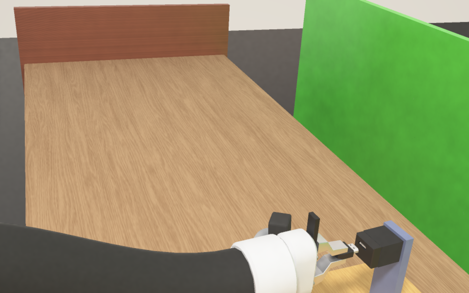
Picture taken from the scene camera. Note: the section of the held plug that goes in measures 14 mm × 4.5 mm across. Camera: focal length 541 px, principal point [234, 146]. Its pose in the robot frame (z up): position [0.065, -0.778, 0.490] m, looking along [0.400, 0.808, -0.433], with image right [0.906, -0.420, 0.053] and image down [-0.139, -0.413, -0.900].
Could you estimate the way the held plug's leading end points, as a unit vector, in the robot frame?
[1.00, 0.00, -0.01]
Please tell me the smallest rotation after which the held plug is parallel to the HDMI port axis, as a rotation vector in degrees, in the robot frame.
[0, 0, 0]
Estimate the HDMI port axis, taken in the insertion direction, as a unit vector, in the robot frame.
[1.00, 0.00, 0.00]
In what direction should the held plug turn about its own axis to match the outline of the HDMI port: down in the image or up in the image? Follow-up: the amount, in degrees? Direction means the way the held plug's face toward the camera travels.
Hard to tell from this view: somewhere between 24° up and 10° down. I'd look again from closer, or from another side.
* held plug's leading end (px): [354, 247]
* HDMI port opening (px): [362, 245]
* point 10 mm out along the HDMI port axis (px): [355, 247]
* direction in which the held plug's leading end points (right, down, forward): [0.90, -0.14, 0.41]
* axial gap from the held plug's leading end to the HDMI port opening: 10.1 mm
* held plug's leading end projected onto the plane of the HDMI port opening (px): [362, 245]
